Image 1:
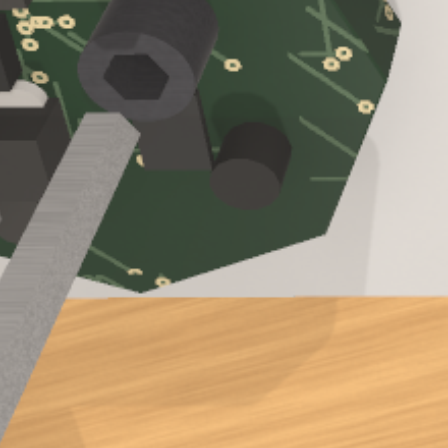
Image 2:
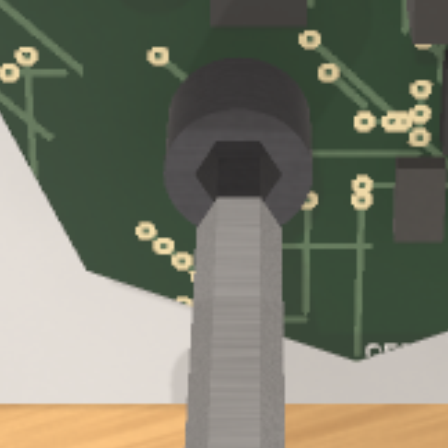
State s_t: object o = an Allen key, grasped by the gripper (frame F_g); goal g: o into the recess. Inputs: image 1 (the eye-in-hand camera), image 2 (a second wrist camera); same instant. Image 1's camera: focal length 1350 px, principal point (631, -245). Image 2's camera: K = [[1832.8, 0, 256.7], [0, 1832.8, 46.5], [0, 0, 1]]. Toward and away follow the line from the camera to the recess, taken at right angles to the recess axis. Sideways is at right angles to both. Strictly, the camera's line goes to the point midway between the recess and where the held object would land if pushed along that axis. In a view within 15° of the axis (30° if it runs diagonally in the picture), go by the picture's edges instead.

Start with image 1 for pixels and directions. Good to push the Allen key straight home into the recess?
Yes. It's lined up and straight, so slide it straight in.
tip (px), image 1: (109, 131)
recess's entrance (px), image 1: (136, 77)
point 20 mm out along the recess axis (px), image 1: (59, 235)
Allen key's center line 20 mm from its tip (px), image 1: (24, 306)
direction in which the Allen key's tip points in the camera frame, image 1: [0.01, -0.47, 0.88]
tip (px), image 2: (239, 225)
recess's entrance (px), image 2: (238, 174)
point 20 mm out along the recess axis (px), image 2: (235, 328)
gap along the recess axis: 7 mm
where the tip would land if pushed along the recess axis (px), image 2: (240, 173)
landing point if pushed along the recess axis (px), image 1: (135, 78)
